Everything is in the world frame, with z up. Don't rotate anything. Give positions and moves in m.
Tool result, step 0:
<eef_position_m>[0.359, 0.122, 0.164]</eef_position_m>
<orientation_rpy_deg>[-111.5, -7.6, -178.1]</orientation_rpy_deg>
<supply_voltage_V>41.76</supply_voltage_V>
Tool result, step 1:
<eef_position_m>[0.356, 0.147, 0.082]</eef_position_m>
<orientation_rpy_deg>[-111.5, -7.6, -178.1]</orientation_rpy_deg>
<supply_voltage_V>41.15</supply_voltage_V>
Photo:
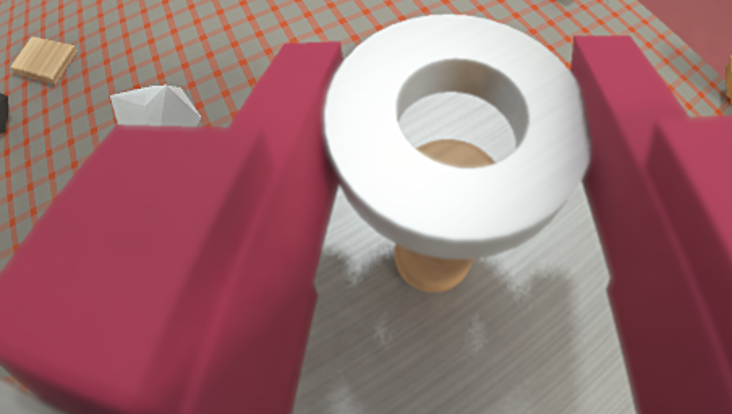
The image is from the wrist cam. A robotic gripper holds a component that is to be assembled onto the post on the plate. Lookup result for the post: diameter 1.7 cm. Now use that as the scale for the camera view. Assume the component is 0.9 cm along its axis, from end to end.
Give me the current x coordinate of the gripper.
0.356 m

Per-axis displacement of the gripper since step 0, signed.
[-0.003, 0.025, -0.082]
